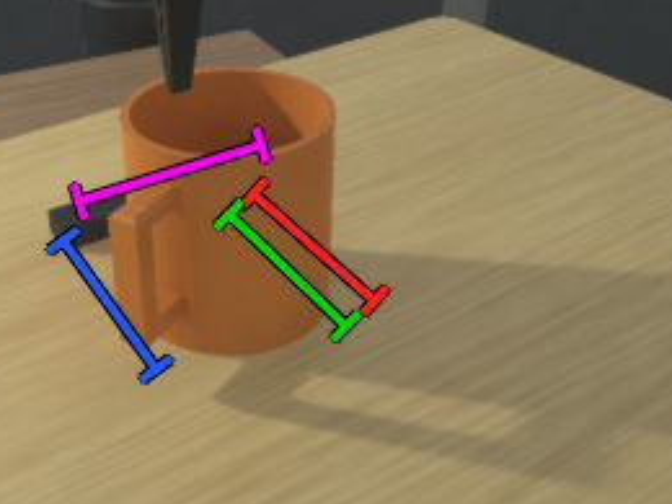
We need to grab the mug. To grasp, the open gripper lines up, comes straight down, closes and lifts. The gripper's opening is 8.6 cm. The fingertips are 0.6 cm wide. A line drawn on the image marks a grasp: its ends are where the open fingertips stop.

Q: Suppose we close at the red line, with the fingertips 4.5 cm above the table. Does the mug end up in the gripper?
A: Yes
